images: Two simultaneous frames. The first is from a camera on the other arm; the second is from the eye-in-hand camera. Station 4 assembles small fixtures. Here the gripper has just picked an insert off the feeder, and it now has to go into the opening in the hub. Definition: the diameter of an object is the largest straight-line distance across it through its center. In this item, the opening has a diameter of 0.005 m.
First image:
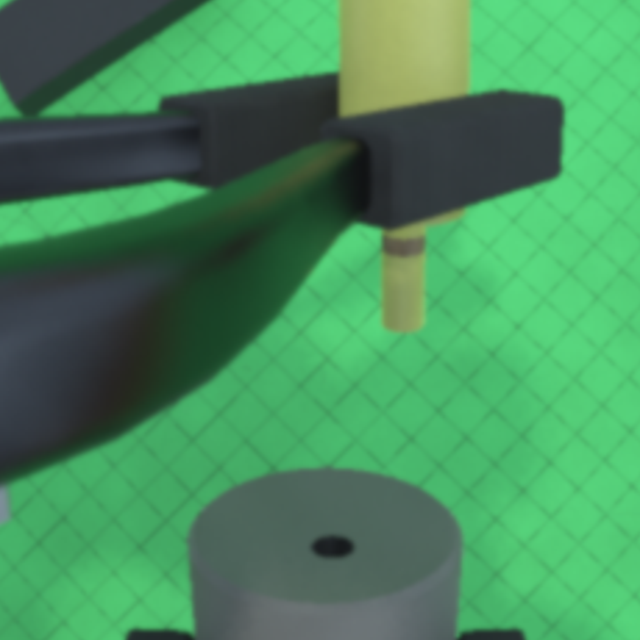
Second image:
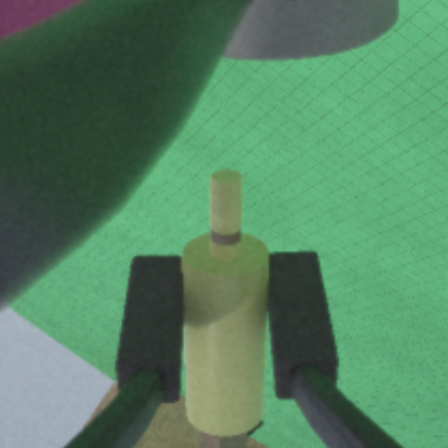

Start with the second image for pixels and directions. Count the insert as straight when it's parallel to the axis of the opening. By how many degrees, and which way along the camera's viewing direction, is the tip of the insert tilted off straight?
2° away from the camera

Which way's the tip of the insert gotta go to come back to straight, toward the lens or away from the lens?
Toward

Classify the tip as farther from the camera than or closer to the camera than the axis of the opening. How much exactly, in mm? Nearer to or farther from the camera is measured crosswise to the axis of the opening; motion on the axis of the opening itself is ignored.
farther, 8 mm

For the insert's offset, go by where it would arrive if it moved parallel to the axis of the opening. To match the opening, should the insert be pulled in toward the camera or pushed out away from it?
Pulled in

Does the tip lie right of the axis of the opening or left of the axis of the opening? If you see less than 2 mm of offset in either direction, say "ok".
left

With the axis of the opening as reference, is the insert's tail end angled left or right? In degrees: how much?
left, 1°
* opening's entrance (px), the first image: (332, 546)
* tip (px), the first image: (402, 324)
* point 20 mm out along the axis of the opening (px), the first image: (332, 386)
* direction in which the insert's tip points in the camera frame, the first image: [0.01, 0.95, 0.32]
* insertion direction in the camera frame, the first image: [0.00, 0.96, 0.28]
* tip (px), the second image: (226, 176)
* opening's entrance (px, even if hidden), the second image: (245, 24)
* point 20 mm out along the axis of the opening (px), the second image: (247, 167)
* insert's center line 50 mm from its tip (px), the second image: (224, 427)
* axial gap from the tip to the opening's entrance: 25 mm
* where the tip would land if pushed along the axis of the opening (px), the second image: (221, 6)
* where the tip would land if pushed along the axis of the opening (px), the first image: (396, 528)

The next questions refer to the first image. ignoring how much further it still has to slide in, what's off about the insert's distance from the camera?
it's too far

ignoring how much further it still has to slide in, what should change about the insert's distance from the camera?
make it closer
